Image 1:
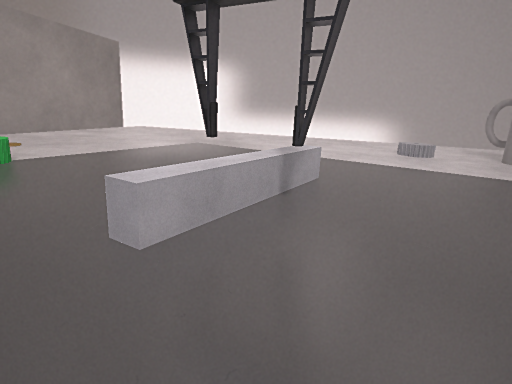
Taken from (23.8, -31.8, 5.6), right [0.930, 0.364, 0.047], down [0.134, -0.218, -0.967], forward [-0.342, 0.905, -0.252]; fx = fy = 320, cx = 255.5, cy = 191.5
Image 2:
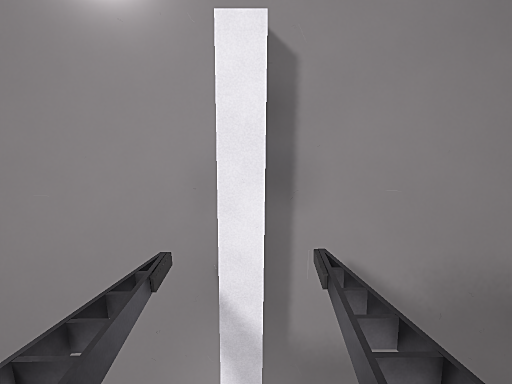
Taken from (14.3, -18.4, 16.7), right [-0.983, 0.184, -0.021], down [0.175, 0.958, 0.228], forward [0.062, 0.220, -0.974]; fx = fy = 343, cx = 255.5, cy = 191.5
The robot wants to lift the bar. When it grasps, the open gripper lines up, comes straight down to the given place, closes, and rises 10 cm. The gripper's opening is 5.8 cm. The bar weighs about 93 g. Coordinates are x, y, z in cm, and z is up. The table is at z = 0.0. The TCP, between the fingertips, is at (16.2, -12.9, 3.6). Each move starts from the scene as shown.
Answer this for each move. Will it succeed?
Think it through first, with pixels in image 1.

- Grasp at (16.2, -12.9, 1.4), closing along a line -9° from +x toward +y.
Open fingertips: (214, 169) and (291, 182)
Their height above the table: 1.4 cm
Way in: clear.
The fingers overlap it by 1.3 cm from their tips.
Width at the pads: 1.9 cm
Once gripped, the pads press on it head-on.
Weight: about 93 g
Center of mass: (250, 177), 0.1 cm horizontally from the middle of where it's gripped
The pads can hold that.
Answer: Yes

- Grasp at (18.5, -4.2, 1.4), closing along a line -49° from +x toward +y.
Open fingertips: (298, 156) and (331, 167)
Their height above the table: 1.4 cm
Way in: clear.
The fingers overlap it by 1.3 cm from their tips.
They meet a corner or a slope.
That's too steep for friction to hold.
Answer: No

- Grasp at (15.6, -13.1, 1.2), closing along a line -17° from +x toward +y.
Open fingertips: (209, 171) and (277, 186)
Their height above the table: 1.2 cm
Way in: clear.
The fingers overlap it by 1.5 cm from their tips.
Width at the pads: 2.0 cm
Once gripped, the pads press on it head-on.
Weight: about 93 g
Center of mass: (250, 177), 0.3 cm horizontally from the middle of where it's gripped
The pads can hold that.
Answer: Yes

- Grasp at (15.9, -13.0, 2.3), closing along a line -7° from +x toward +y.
Open fingertips: (210, 157) and (288, 168)
Their height above the table: 2.3 cm
Way in: clear.
The fingers overlap it by 0.5 cm from their tips.
Width at the pads: 2.0 cm
Once gripped, the pads press on it head-on.
Weight: about 93 g
Center of mass: (250, 177), 0.1 cm horizontally from the middle of where it's gripped
The pads can hold that.
Answer: Yes

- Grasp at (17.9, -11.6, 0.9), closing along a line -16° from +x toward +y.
Open fingertips: (247, 176) and (320, 191)
Their height above the table: 0.9 cm
Way in: clear.
The fingers overlap it by 1.8 cm from their tips.
Width at the pads: 1.9 cm
Once gripped, the pads press on it head-on.
Weight: about 93 g
Center of mass: (250, 177), 1.8 cm horizontally from the middle of where it's gripped
The pads can hold that.
Answer: Yes
